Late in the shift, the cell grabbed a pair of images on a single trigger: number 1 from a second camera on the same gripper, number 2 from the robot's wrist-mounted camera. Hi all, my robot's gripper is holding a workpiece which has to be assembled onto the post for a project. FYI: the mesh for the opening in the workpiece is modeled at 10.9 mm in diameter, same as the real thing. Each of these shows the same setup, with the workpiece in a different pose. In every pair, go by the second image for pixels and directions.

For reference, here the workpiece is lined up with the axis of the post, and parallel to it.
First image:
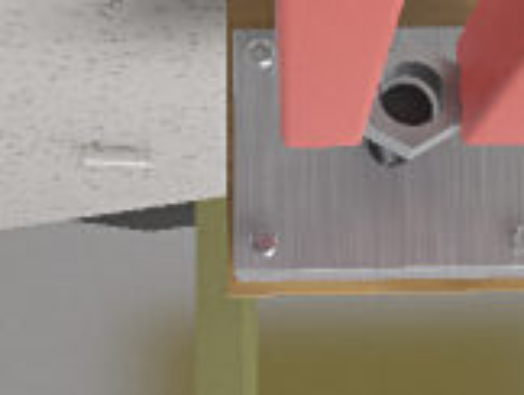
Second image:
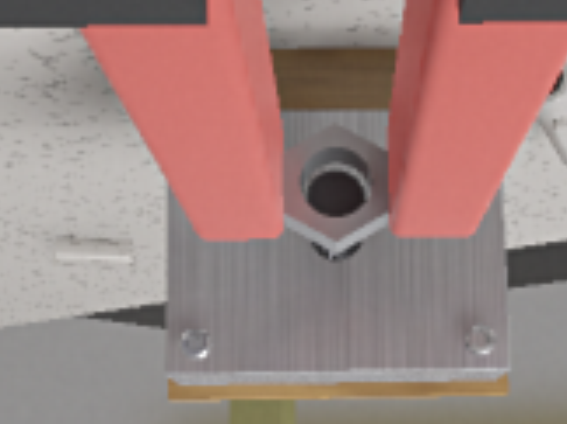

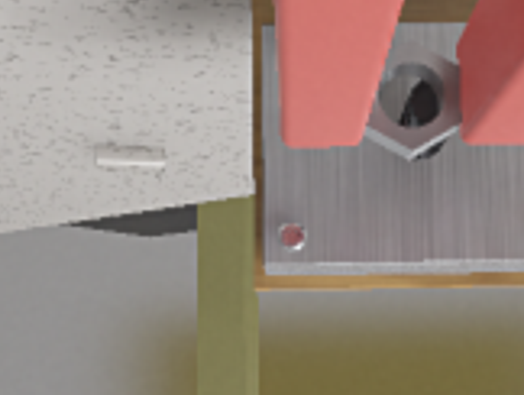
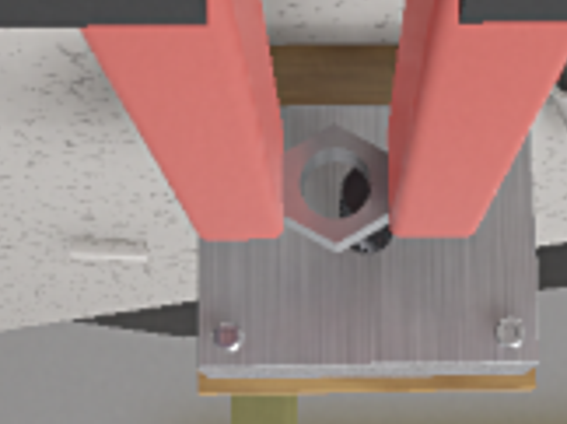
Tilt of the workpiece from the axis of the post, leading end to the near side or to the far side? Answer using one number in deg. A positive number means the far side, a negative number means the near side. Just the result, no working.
+3
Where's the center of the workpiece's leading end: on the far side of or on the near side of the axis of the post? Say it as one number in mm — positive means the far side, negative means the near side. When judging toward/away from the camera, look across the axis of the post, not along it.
-2
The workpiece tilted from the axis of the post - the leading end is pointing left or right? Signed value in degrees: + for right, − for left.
+1
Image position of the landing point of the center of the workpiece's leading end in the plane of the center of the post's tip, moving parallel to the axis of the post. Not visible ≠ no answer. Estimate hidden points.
(336, 198)

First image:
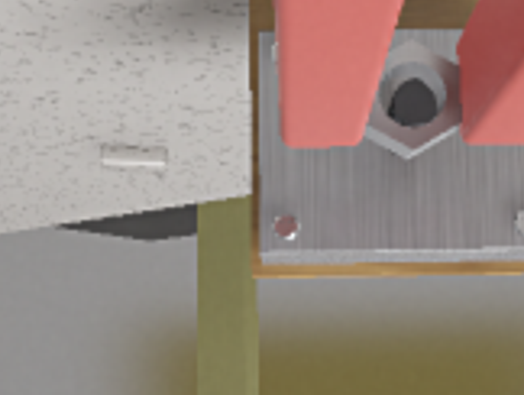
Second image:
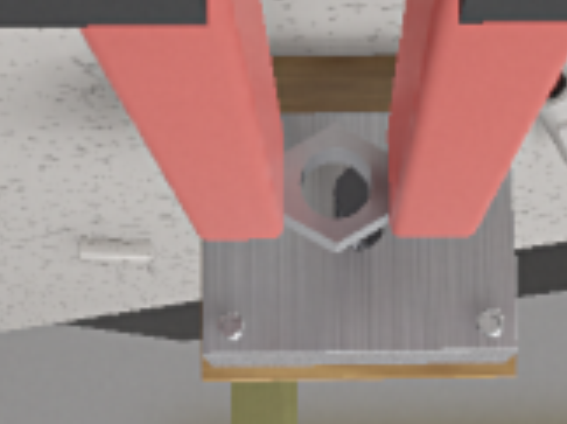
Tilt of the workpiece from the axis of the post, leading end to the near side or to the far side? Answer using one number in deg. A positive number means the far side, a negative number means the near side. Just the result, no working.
+2
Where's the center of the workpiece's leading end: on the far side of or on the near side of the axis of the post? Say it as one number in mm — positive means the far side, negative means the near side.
-6
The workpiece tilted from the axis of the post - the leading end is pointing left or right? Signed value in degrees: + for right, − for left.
-1
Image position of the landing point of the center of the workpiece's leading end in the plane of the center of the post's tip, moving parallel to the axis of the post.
(335, 223)

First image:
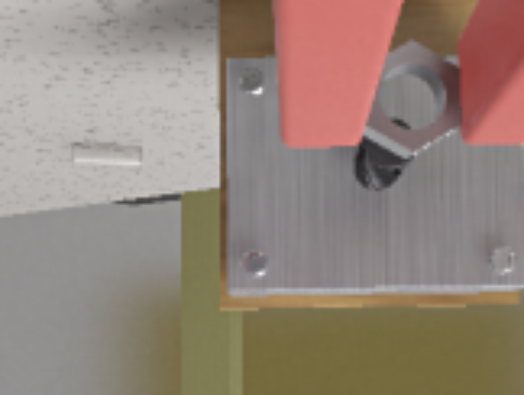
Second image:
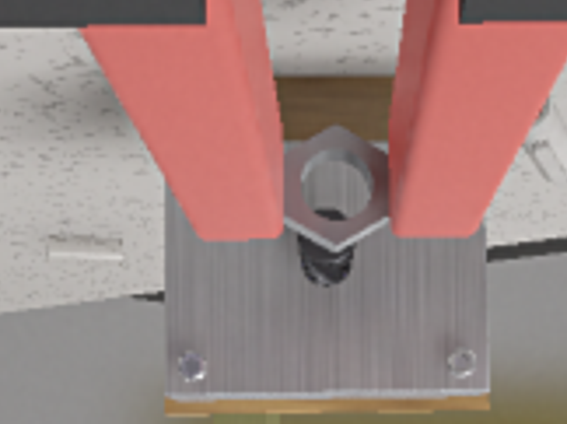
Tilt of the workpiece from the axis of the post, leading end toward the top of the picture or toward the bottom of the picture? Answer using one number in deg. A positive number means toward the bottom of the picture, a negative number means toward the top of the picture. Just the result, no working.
-3
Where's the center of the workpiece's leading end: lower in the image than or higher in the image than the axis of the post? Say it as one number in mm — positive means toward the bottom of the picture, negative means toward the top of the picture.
-4
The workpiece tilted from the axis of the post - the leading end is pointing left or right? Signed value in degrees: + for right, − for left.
-2
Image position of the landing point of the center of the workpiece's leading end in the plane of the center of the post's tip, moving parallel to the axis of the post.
(333, 211)
